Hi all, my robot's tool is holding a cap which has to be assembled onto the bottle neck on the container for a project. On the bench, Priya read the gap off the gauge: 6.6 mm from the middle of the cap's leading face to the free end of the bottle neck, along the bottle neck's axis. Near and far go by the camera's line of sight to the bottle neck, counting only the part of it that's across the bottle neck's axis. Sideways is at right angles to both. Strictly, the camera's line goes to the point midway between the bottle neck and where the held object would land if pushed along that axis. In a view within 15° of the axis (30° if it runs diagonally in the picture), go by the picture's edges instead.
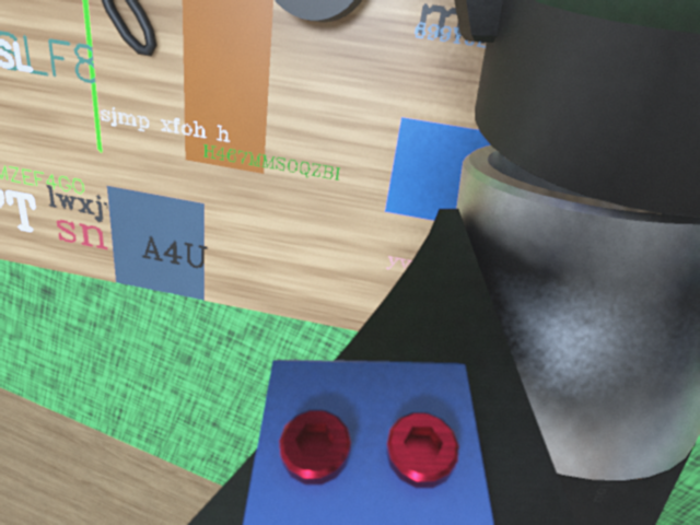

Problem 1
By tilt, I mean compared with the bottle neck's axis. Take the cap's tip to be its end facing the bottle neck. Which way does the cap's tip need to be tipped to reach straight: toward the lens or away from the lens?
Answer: Toward the lens, by 14°.
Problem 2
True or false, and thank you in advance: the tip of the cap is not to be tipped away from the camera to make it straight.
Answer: True
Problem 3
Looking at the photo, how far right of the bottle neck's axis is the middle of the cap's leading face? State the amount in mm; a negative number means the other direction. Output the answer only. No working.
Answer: +2.6
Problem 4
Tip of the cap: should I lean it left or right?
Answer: Right.
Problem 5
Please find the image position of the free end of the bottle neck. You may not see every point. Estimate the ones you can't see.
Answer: [601, 169]
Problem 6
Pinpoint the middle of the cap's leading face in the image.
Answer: [632, 127]
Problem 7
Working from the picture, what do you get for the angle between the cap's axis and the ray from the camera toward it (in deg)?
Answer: 68
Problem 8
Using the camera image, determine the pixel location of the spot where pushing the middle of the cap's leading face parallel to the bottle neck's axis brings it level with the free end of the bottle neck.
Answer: [619, 170]
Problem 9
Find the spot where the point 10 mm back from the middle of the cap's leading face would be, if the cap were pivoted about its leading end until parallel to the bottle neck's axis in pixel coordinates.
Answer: [653, 54]
